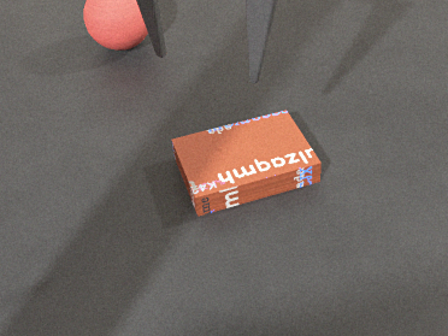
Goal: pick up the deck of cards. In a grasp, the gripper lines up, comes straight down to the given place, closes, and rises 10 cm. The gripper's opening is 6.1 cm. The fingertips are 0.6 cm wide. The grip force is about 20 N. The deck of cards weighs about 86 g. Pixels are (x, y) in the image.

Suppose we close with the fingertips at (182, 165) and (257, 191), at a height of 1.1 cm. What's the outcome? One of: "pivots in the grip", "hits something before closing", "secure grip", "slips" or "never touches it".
hits something before closing
